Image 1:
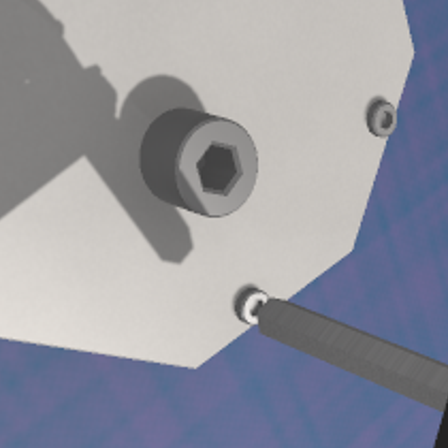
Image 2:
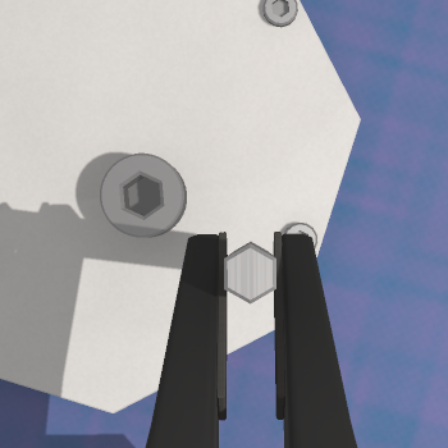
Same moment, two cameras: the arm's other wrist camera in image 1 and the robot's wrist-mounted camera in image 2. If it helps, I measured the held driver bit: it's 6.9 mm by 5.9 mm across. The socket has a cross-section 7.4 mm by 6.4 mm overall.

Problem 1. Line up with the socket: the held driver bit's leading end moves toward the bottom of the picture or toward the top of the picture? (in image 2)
Up
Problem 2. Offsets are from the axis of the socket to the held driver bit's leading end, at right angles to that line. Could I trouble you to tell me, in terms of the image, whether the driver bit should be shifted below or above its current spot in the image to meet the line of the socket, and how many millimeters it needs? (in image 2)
Above, 11.5 mm
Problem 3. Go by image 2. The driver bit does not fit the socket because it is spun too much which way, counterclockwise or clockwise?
clockwise
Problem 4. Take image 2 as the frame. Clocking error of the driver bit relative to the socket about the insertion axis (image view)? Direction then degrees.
CW 5 deg
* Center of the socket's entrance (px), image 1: (219, 169)
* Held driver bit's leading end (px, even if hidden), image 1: (271, 315)
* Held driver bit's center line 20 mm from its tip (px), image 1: (359, 352)
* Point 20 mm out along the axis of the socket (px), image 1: (310, 197)
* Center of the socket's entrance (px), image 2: (141, 195)
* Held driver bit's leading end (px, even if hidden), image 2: (250, 261)
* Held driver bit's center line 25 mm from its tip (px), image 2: (250, 265)
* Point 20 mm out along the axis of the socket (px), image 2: (128, 190)
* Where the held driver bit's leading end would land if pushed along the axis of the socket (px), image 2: (251, 260)
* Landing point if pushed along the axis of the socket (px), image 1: (242, 304)
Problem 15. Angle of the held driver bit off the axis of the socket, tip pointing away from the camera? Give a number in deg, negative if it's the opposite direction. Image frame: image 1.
0
